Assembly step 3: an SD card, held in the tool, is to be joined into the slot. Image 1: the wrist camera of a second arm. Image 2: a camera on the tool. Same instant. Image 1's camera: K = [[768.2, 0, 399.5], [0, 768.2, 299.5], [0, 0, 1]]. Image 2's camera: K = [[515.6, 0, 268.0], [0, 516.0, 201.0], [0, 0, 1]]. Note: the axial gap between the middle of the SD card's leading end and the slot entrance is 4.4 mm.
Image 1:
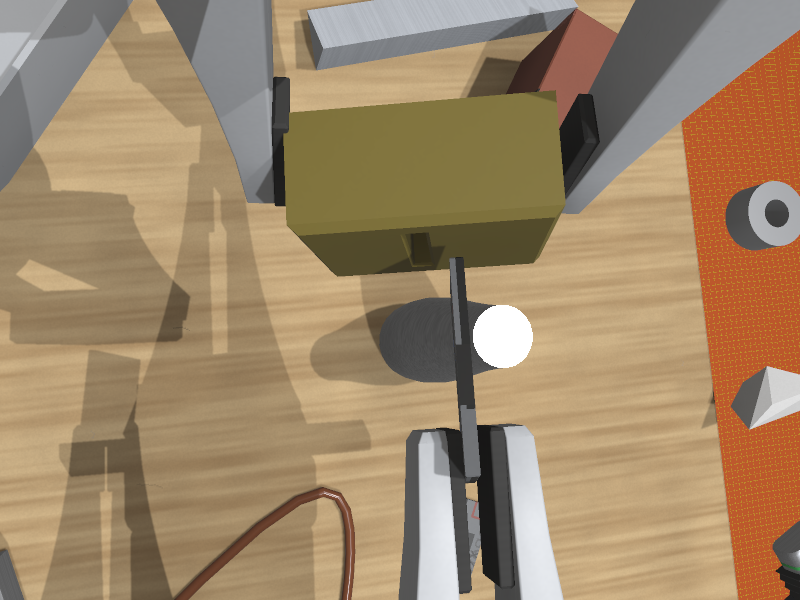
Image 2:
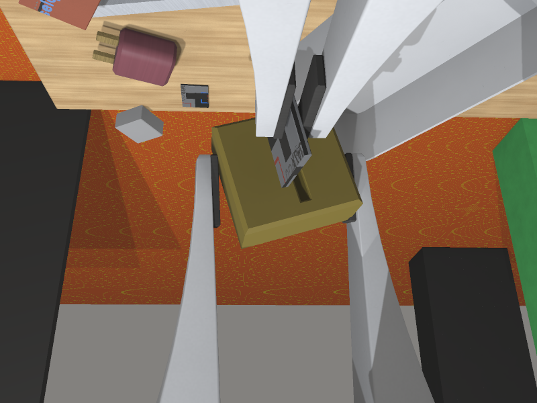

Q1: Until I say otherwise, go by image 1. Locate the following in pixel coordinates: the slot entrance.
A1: [419, 251]

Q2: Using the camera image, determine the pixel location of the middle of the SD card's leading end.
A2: [456, 280]

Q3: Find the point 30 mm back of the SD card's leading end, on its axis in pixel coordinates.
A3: [470, 466]

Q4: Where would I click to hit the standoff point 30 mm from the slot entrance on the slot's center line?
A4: [430, 441]

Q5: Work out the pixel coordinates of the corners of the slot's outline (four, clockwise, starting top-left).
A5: [404, 234], [425, 233], [432, 265], [415, 266]

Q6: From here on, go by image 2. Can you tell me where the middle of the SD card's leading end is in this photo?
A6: [274, 150]

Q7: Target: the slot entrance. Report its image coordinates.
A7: [293, 163]

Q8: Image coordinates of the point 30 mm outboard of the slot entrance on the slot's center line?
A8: [311, 116]

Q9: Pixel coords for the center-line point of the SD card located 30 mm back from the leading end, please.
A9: [292, 112]

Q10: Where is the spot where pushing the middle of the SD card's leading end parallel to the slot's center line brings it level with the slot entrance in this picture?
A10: [272, 156]

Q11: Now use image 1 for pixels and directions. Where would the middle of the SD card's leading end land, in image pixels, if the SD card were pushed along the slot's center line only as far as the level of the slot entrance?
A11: [454, 254]

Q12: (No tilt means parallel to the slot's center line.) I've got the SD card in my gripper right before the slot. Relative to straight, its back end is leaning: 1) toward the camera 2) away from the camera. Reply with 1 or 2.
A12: 1

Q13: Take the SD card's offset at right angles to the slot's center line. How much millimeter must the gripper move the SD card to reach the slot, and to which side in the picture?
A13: 5.6 mm to the left

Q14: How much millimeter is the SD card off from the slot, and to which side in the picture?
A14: 5.6 mm to the right

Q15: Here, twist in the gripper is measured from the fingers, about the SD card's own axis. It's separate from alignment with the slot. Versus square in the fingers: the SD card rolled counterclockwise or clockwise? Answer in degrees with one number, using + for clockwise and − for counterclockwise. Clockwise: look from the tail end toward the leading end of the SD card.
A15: -14.4

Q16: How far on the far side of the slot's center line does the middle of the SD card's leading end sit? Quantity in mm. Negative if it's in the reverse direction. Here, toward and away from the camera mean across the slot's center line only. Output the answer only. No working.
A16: 3.9

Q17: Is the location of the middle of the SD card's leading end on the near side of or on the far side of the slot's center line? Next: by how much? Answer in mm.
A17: Far side, 3.9 mm

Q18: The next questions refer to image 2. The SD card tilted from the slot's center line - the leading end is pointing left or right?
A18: Left

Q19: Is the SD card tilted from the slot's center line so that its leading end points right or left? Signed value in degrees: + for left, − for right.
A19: 3.8
